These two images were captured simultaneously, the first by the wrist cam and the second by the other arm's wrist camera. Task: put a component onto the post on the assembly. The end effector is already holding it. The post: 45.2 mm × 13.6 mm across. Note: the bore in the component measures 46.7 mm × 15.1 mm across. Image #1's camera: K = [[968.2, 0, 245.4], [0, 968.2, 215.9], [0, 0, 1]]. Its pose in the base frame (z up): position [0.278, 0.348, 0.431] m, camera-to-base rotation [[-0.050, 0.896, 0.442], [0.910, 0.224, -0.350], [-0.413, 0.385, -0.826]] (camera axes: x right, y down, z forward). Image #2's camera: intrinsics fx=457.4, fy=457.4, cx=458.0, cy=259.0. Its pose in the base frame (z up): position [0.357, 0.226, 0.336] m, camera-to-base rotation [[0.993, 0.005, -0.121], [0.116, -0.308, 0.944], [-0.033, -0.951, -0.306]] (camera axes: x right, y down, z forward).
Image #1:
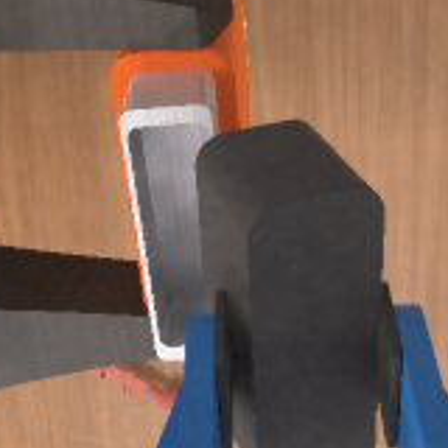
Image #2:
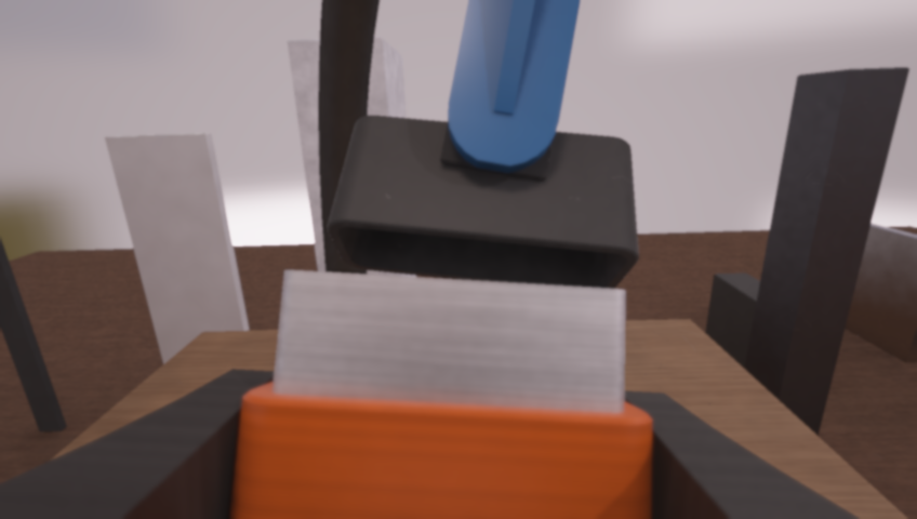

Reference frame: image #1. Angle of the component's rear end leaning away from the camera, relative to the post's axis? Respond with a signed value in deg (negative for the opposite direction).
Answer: 1
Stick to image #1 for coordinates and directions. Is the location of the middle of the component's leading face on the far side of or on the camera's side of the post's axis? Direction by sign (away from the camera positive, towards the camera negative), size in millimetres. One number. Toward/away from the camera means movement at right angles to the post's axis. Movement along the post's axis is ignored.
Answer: 2.4
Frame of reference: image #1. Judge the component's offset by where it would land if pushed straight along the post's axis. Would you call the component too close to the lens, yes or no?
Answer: No
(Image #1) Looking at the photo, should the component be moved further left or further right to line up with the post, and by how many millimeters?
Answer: Further left, 12.4 mm
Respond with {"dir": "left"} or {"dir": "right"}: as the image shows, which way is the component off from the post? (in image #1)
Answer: {"dir": "right"}
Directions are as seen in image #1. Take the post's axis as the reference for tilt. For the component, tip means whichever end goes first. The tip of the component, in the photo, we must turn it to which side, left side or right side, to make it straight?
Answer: right
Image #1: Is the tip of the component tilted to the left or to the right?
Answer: The tip is tilted to the left.
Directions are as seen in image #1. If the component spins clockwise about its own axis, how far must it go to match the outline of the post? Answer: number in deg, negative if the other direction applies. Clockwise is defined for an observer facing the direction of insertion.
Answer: -2
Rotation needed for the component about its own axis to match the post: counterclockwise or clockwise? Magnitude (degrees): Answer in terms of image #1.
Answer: 2° counterclockwise
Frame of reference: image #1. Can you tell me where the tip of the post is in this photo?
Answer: (182, 241)
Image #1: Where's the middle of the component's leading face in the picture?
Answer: (261, 273)
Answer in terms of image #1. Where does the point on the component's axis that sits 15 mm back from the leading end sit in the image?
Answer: (298, 328)
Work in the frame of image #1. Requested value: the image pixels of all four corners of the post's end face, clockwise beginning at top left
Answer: (117, 111), (210, 103), (238, 355), (157, 361)
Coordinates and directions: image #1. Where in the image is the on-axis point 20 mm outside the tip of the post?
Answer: (175, 314)
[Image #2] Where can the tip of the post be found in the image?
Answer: (455, 283)
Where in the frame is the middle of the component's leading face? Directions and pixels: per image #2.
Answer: (478, 261)
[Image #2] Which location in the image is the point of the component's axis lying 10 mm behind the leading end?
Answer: (483, 211)
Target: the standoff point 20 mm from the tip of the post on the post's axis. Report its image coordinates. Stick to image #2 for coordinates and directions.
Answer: (463, 149)
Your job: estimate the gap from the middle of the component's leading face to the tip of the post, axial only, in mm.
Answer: 4.8
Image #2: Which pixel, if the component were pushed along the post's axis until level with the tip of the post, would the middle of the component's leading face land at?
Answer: (477, 289)
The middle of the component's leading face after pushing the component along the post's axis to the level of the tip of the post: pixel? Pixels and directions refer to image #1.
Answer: (260, 256)
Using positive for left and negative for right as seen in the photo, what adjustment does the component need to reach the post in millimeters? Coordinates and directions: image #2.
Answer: +3.5 mm
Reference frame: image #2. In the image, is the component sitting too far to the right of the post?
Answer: Yes
